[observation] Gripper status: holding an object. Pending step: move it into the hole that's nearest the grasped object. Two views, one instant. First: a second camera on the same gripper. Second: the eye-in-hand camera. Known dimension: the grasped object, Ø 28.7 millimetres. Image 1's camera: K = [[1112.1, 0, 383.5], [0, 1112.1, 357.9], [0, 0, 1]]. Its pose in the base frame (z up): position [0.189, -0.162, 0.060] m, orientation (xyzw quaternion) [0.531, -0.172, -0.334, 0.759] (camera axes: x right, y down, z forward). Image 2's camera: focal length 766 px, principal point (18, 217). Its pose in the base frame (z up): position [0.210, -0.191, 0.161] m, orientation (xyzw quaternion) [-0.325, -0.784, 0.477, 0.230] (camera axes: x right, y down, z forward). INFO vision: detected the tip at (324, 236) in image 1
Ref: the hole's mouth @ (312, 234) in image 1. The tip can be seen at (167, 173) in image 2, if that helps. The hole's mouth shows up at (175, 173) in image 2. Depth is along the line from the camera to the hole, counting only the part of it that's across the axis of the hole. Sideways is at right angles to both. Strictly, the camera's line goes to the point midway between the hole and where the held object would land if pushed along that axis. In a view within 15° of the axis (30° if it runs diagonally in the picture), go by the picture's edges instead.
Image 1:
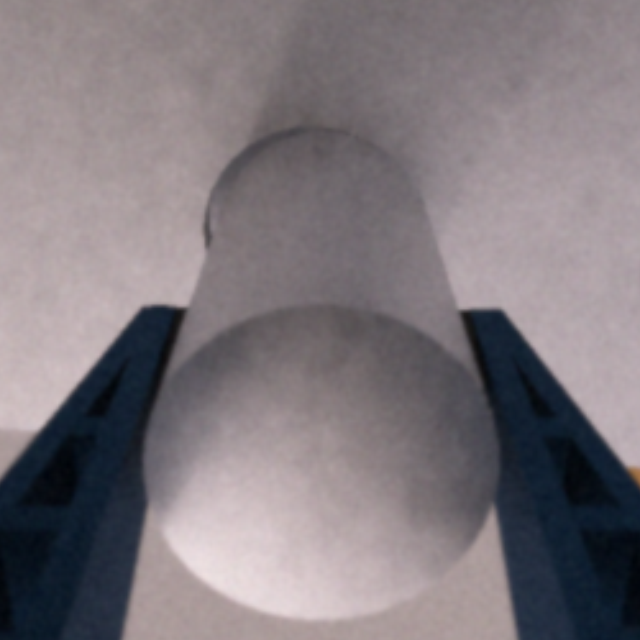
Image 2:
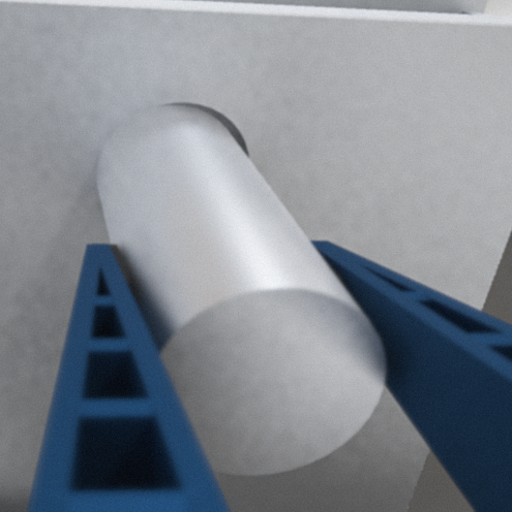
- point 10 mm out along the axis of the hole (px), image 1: (311, 256)
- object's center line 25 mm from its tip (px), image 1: (324, 296)
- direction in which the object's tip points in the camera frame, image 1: [-0.05, -0.38, 0.92]
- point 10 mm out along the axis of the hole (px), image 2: (185, 193)
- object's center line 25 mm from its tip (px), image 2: (193, 229)
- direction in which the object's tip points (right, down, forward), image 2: [0.00, -0.44, 0.90]
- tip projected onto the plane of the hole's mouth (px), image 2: (167, 172)
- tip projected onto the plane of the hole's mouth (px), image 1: (324, 235)
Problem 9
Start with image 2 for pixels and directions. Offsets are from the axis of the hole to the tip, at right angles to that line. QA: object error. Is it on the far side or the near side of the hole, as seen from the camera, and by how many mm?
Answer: Near side, 1 mm
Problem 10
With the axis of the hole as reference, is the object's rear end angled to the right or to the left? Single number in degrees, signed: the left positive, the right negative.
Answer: 0
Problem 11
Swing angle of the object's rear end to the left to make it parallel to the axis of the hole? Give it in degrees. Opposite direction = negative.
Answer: 0
